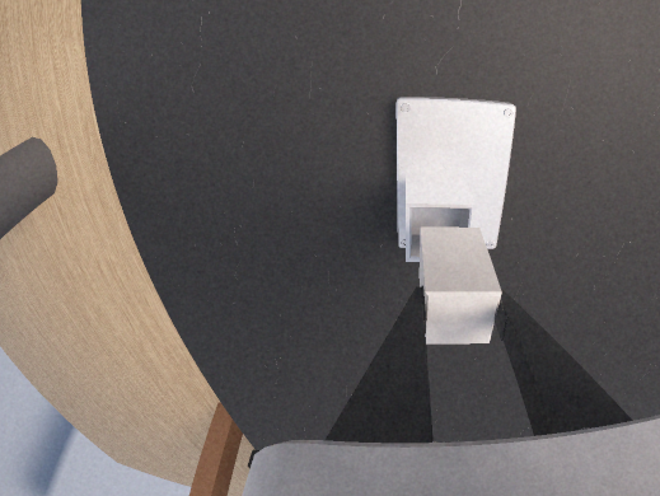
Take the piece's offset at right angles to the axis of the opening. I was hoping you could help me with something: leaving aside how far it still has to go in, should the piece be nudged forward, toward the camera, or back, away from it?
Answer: forward

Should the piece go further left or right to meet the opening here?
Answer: left

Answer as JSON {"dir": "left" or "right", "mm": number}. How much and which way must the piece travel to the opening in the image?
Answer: {"dir": "left", "mm": 3}
